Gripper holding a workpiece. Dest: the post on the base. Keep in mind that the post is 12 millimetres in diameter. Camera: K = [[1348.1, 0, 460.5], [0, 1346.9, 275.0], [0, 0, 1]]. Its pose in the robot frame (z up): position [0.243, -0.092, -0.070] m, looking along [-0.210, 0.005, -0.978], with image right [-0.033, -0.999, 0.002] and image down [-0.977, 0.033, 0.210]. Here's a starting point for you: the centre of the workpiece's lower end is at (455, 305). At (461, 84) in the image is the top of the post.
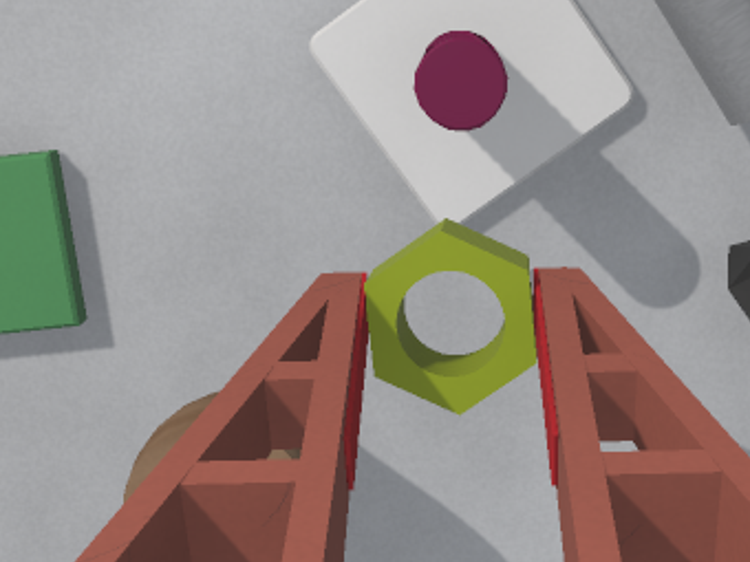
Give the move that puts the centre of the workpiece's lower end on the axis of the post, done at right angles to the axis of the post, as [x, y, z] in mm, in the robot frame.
[26.7, -1.6, 0.0]

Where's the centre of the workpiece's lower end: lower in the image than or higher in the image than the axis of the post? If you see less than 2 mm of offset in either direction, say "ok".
lower

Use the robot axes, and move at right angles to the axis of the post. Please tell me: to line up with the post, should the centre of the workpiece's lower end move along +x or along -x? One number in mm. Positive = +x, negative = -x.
26.7

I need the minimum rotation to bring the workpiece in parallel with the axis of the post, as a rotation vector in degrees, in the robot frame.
[3, -1, 0]

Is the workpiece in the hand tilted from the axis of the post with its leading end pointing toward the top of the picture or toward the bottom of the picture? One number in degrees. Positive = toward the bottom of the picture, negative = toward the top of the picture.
1

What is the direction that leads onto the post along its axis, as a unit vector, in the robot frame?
[0.00, 0.00, -1.00]

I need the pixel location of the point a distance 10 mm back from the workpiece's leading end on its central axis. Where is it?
(450, 323)

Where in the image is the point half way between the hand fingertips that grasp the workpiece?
(450, 293)

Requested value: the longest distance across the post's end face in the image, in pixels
92 px

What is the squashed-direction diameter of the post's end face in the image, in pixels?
91 px

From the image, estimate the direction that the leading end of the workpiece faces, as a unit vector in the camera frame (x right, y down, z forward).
[0.05, -0.19, 0.98]

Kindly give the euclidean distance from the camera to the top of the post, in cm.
17.1 cm

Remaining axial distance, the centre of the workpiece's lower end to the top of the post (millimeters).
Unclear from nearly end-on: about 0 to 10 mm. A side view would help.

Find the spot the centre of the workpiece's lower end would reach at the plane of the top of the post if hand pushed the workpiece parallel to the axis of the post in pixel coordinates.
(455, 292)
